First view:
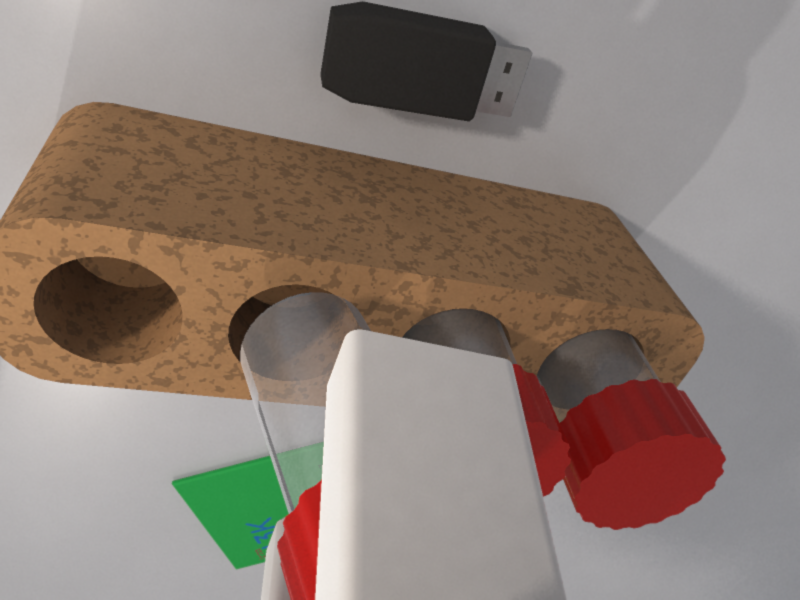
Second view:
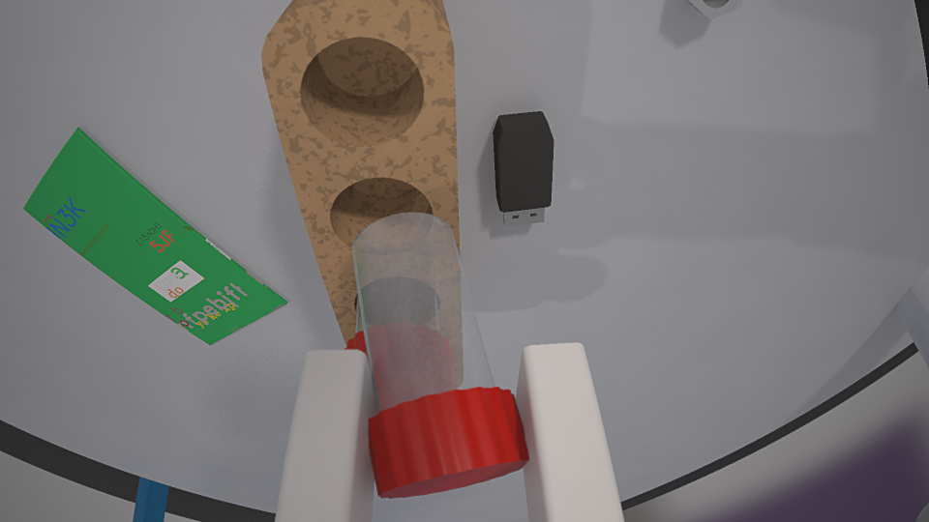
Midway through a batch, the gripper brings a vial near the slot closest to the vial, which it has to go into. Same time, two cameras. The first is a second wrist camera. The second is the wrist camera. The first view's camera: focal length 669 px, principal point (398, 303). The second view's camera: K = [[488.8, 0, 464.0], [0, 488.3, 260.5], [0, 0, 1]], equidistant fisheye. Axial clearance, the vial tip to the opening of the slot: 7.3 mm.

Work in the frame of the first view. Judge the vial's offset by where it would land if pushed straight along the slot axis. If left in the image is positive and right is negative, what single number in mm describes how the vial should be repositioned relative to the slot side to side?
+2 mm
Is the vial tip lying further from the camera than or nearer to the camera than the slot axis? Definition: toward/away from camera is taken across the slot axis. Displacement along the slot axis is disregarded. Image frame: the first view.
Nearer
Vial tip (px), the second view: (402, 241)
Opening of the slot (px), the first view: (294, 335)
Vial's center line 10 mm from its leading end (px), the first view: (320, 379)
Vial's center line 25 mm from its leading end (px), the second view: (424, 345)
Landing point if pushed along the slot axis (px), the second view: (401, 219)
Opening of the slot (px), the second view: (381, 219)
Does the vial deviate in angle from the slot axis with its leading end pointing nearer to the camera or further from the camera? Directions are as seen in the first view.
Further
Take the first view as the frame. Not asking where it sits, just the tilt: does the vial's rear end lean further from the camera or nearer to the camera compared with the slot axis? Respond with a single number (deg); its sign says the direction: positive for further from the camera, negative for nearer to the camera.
-5
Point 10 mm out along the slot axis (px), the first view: (295, 373)
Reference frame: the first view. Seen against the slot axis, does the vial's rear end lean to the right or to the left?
Right
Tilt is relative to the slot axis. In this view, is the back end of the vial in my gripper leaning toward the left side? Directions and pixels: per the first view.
No
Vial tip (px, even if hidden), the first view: (304, 344)
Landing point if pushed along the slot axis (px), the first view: (302, 317)
